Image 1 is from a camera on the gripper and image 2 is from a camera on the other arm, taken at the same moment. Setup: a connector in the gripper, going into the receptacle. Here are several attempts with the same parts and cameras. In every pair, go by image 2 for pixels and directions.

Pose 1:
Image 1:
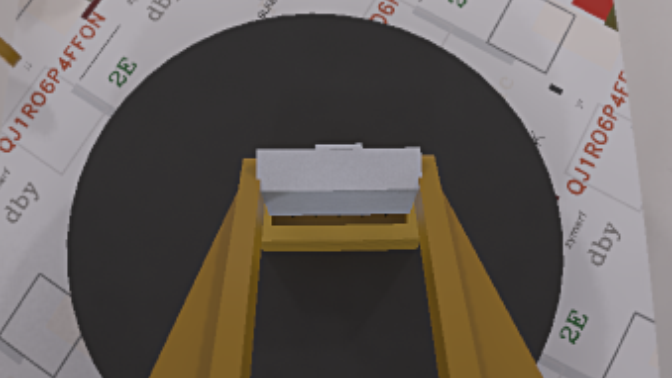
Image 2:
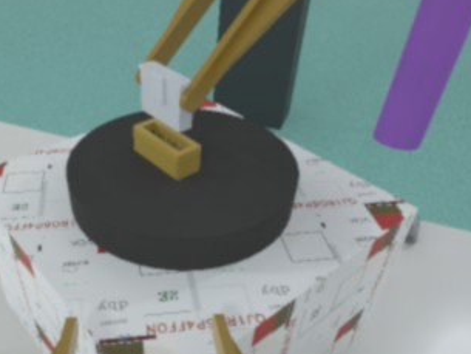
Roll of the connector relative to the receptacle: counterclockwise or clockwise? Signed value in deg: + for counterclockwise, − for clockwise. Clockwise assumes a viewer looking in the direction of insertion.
0
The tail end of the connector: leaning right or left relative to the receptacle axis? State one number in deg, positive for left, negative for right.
0
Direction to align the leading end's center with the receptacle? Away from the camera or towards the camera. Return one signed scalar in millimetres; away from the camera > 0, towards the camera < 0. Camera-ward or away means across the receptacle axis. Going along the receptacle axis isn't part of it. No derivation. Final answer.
0.0
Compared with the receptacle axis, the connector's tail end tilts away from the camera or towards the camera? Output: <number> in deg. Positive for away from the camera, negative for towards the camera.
0
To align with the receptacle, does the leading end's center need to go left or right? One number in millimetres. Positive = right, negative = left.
0.0
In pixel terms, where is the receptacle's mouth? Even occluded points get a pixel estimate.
(165, 135)
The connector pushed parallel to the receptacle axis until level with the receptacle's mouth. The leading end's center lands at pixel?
(165, 135)

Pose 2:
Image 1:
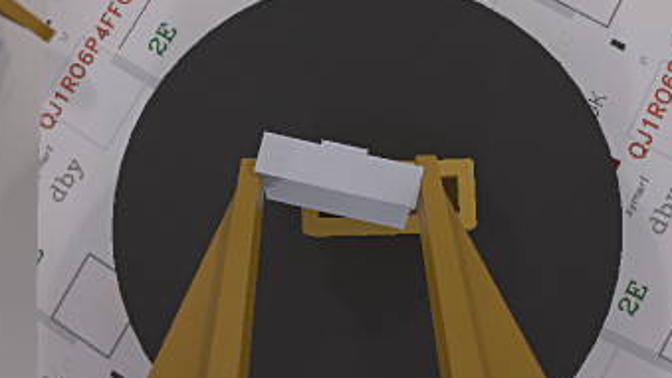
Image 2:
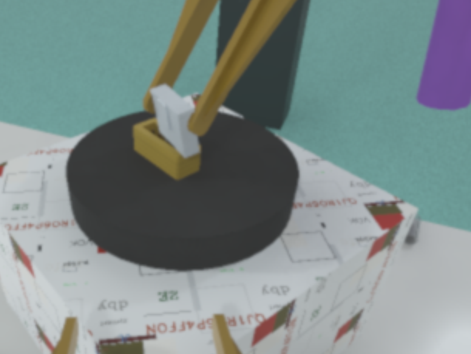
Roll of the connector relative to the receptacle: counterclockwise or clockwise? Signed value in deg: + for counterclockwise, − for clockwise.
-14
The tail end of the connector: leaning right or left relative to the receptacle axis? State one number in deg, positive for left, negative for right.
10
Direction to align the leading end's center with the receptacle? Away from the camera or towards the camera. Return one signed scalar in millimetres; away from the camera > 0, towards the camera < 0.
9.0
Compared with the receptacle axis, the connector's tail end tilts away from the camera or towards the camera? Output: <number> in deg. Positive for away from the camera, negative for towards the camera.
-2
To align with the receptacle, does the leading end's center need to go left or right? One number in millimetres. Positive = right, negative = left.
-7.2
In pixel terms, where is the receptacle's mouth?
(165, 135)
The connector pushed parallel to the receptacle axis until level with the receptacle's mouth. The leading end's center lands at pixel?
(178, 144)

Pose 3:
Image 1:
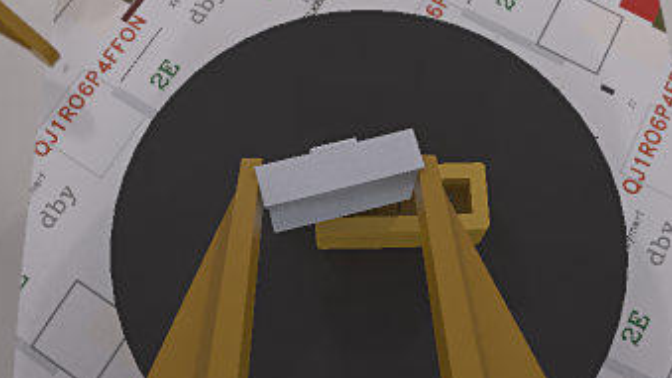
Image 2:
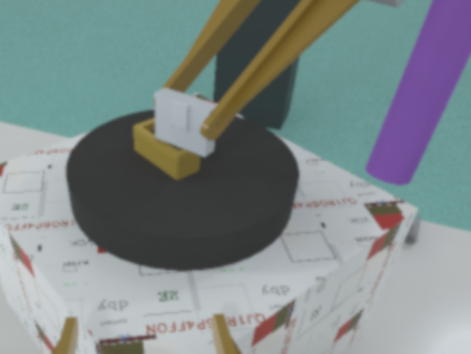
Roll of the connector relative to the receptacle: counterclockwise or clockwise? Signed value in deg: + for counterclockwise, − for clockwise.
14
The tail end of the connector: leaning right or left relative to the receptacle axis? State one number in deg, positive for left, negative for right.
-1
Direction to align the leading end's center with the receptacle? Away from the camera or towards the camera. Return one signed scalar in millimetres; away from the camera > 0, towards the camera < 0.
11.3
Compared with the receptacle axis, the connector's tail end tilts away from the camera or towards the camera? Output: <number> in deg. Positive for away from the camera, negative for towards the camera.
2
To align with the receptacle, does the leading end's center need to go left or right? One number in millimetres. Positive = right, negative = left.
-10.0
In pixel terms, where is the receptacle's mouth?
(165, 135)
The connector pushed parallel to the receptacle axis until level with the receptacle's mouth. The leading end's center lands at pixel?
(183, 146)

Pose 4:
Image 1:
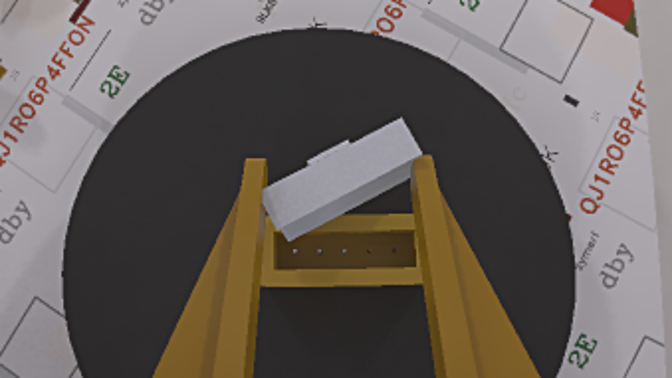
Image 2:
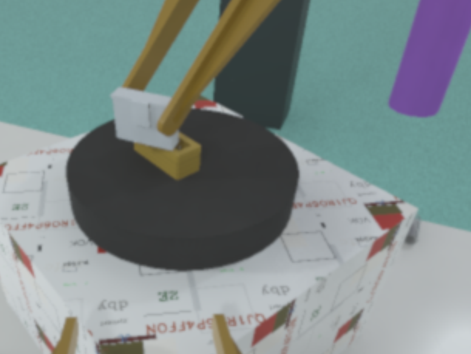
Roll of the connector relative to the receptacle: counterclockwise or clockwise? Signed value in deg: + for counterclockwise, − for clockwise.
27
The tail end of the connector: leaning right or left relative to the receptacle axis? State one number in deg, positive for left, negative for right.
2
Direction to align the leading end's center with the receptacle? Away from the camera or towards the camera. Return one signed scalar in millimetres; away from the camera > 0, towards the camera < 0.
8.3
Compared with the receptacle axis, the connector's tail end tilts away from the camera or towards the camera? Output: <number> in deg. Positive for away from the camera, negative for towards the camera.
-3
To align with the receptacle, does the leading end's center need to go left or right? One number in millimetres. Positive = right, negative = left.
10.3
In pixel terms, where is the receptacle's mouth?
(165, 135)
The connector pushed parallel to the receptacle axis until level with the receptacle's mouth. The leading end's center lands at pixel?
(147, 143)

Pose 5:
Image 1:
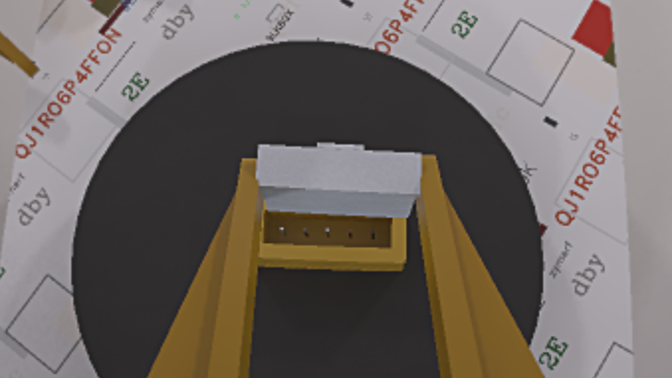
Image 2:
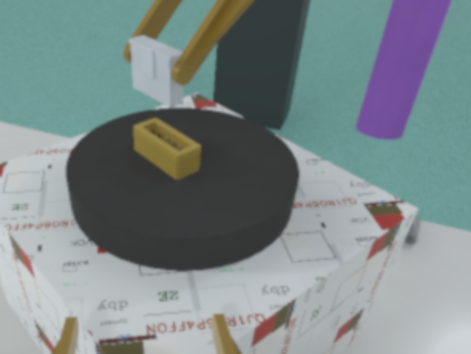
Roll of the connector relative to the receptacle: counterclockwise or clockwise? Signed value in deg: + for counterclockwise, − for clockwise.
-1
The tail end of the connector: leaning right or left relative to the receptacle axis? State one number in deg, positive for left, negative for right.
1
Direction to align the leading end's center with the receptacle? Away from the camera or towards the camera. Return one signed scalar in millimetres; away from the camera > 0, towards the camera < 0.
-1.0
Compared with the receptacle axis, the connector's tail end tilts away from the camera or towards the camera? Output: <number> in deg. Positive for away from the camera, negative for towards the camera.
1
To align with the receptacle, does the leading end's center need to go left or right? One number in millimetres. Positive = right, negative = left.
4.6
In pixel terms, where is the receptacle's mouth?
(165, 135)
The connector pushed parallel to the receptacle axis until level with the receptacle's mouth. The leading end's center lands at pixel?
(157, 134)

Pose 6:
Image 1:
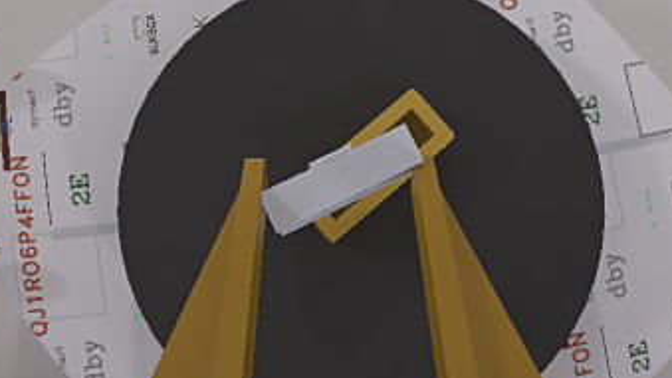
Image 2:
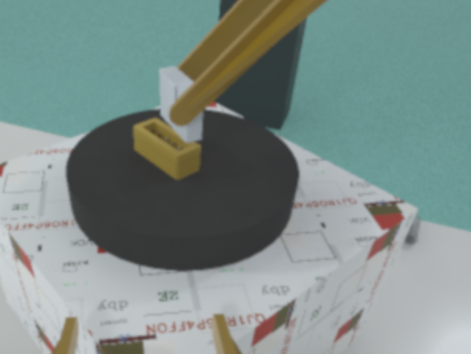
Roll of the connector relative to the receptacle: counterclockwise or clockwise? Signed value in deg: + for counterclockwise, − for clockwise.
-14
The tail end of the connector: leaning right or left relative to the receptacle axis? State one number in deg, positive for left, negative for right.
0
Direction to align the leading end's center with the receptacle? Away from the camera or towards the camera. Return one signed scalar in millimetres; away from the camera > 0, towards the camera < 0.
9.8
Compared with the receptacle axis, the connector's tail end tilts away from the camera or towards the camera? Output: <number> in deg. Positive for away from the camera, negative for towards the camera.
0
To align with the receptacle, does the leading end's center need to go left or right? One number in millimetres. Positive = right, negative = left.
-7.6
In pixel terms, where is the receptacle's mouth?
(165, 135)
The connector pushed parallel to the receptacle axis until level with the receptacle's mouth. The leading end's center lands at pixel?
(179, 144)
